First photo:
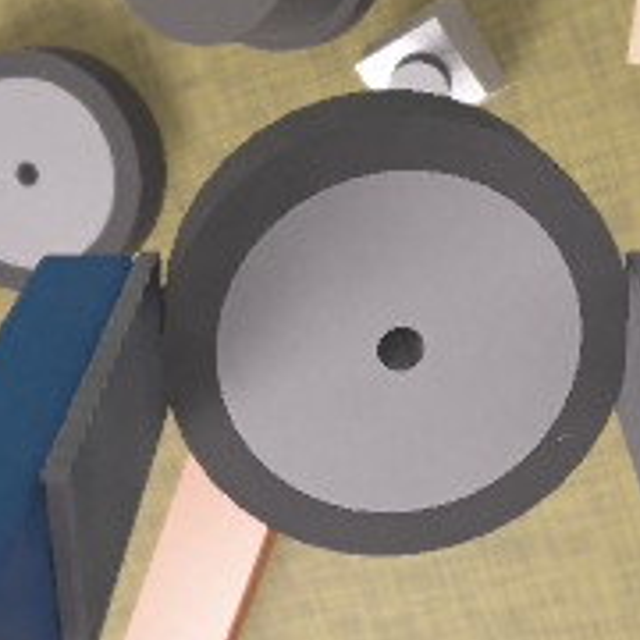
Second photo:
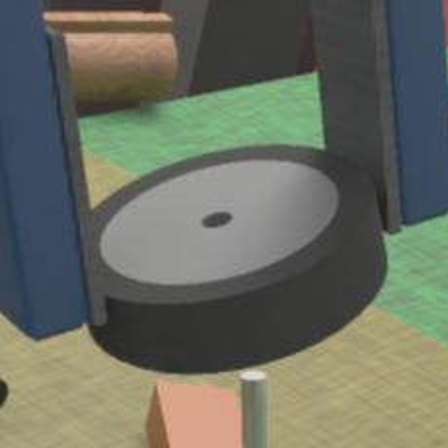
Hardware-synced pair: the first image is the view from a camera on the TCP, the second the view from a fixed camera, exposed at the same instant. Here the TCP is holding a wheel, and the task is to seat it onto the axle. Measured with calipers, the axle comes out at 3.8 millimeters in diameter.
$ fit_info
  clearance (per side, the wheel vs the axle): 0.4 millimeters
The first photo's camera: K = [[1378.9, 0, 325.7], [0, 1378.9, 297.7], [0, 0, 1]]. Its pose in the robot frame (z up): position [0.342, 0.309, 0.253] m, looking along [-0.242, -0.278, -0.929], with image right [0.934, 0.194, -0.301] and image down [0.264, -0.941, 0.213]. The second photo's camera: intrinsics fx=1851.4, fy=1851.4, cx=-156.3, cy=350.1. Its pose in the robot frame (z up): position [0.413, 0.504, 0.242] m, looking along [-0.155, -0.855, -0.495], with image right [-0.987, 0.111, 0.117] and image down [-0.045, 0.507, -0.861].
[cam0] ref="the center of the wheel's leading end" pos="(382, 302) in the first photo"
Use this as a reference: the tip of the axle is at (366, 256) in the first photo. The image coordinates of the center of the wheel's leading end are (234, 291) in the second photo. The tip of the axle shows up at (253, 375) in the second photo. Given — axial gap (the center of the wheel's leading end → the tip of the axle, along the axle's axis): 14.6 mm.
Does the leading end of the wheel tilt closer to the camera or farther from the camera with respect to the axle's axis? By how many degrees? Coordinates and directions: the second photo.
12° farther
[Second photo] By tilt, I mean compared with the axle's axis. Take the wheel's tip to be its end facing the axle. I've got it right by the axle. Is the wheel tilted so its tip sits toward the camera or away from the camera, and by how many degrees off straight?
Tip away from the camera, 12°
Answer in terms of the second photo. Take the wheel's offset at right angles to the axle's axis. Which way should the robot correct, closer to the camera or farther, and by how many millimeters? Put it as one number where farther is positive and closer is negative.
+2.9 mm
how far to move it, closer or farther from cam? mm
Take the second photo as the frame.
farther, 2.9 mm
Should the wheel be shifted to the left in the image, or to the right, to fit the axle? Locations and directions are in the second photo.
It should be shifted to the right.
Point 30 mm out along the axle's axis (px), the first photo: (325, 387)
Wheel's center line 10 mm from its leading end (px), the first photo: (396, 339)
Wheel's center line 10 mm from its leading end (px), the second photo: (220, 234)
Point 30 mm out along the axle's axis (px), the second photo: (249, 186)
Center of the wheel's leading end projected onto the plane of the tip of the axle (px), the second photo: (236, 382)
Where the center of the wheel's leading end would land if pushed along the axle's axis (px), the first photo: (397, 245)
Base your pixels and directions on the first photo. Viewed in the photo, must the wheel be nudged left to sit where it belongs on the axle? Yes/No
Yes
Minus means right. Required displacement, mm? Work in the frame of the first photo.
3.1 mm
